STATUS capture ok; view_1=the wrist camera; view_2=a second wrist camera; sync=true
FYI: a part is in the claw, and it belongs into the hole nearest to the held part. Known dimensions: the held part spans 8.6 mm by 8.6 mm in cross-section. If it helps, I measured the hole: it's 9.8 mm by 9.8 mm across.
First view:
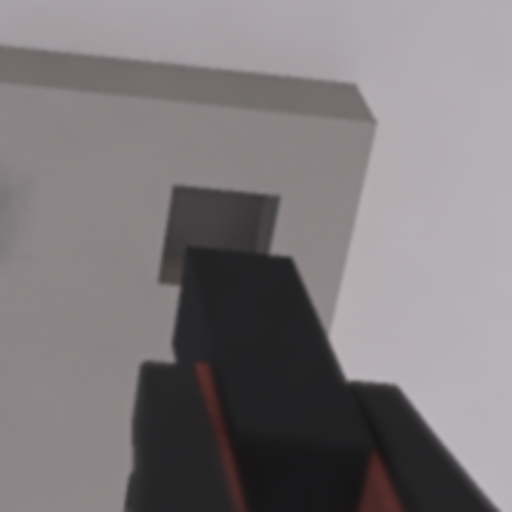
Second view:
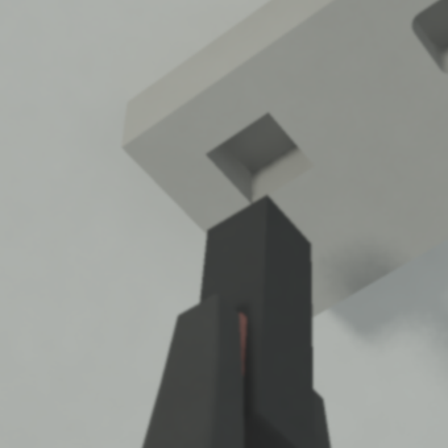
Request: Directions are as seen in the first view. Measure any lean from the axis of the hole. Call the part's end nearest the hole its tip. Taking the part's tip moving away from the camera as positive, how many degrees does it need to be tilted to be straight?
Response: -3°
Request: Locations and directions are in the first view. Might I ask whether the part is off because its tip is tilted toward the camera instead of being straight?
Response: No
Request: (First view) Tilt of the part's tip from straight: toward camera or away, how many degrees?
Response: Away, 3°
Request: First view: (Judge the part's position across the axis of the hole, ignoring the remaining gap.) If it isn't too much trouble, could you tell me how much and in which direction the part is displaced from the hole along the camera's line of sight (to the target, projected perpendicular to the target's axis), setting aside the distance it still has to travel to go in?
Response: 1.1 mm toward the camera
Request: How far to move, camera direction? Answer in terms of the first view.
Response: 1.1 mm away from the camera.
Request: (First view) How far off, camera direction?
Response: 1.1 mm too close to the camera.
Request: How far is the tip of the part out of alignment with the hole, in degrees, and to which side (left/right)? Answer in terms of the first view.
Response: 2 degrees, left
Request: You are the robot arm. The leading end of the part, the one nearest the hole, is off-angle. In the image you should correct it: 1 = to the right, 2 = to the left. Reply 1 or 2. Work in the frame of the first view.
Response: 1
